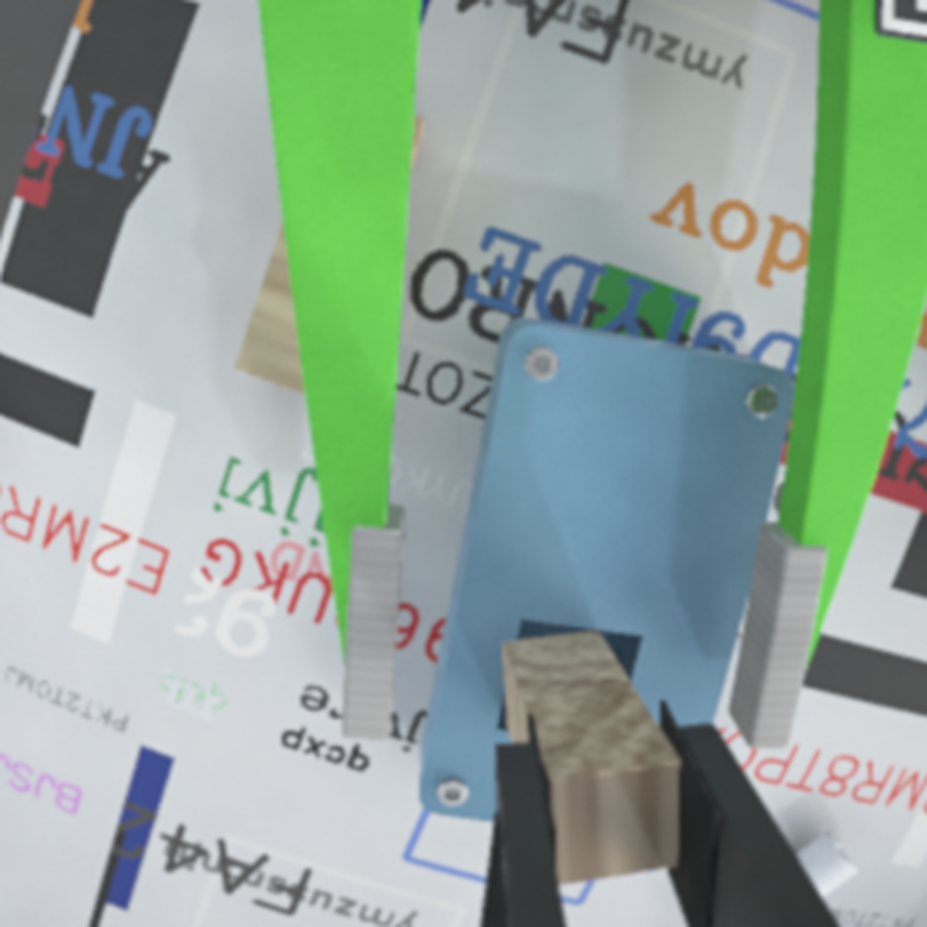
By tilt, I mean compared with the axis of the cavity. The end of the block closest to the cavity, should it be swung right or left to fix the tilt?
It should be swung right.
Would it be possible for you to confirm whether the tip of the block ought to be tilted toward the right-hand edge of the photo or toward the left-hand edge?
It ought to be tilted toward the right-hand edge.
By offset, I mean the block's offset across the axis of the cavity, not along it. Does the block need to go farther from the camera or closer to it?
Farther from the camera, by 2 mm.
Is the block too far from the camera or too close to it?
Too close to the camera, by 2 mm.
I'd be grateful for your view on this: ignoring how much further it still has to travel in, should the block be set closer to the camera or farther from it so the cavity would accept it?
farther
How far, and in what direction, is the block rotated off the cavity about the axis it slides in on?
15 degrees counterclockwise
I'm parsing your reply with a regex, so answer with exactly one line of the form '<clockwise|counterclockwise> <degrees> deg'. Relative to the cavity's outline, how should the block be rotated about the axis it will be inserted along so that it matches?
clockwise 15 deg
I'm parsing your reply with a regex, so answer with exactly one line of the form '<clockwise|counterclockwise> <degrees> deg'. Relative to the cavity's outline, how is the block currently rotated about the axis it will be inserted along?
counterclockwise 15 deg
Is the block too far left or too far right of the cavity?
left
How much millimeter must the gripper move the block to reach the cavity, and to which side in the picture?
2 mm to the right
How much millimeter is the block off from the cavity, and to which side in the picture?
2 mm to the left
